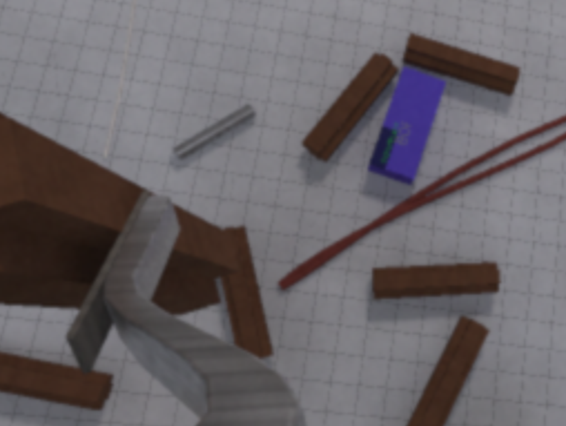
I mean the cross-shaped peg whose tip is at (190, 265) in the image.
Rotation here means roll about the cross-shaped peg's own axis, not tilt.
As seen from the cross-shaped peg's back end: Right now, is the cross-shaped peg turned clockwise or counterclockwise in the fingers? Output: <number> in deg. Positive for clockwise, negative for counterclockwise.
-15
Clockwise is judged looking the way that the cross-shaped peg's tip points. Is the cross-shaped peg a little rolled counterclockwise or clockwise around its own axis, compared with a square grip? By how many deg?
Counterclockwise, 15°
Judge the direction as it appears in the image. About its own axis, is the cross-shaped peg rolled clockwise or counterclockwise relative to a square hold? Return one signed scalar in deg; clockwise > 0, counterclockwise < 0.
-15
